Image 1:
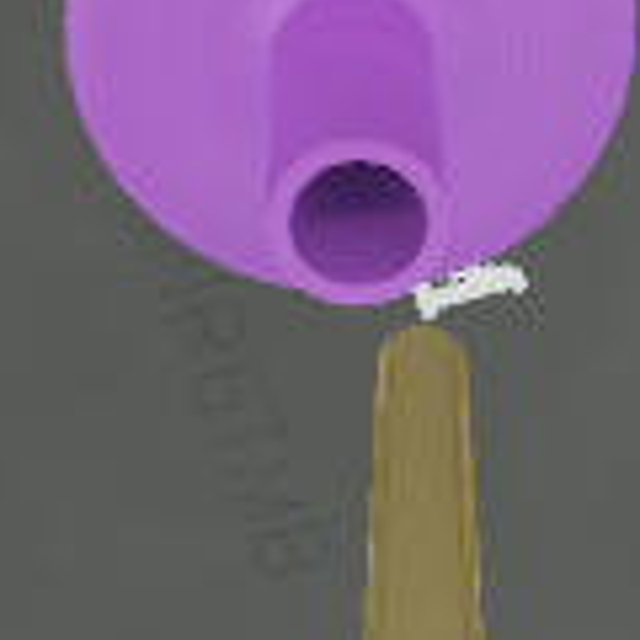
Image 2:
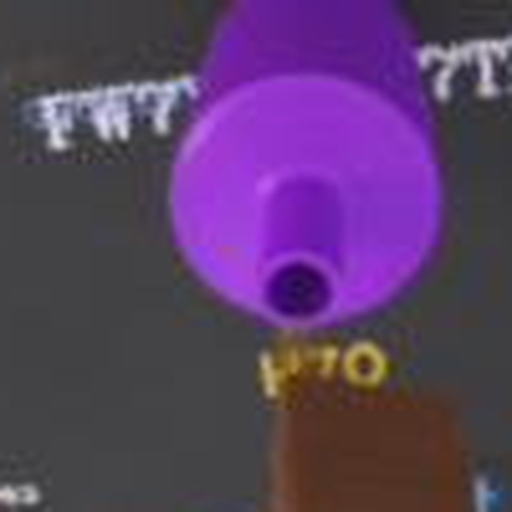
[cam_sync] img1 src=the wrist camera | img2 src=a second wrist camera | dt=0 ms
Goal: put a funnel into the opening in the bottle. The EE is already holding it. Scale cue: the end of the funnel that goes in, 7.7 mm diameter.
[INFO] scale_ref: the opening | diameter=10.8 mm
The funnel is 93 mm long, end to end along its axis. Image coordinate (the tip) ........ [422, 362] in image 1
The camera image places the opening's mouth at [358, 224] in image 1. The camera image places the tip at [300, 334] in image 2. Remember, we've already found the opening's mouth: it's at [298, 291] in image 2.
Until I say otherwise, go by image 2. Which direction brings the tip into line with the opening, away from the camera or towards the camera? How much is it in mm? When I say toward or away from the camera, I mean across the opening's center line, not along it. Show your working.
Image 2: tip at [300, 334], opening at [298, 291]
Image 1: tip at [422, 362], opening at [358, 224]
Let g be the gap along the axis, d the offset away from image 2's camera, and s the offset to the right in image 2
s ≈ 0.7 mm
In image 2 it looks 6.3 mm out along the axis: 0.46 g + 0.89 d = 6.3
In image 1 it looks 4.1 mm across the axis (right is positive): -1.0 d + 0.07 s = 4.1
Solving: g = 21.5 mm, d = -4.1 mm
Final answer: 4.1 mm away
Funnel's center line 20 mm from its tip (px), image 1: [422, 524]
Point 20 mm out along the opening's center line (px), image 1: [363, 349]
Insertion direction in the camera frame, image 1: [-0.02, -0.52, 0.85]
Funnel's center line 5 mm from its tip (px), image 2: [301, 352]
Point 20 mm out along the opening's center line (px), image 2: [295, 352]
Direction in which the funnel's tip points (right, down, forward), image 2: [0.01, -0.56, 0.83]
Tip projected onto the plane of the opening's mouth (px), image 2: [304, 269]
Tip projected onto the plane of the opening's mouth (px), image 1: [411, 226]

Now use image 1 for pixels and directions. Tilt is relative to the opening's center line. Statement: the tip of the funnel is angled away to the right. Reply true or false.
true

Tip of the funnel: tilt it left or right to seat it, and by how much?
Left by 2°
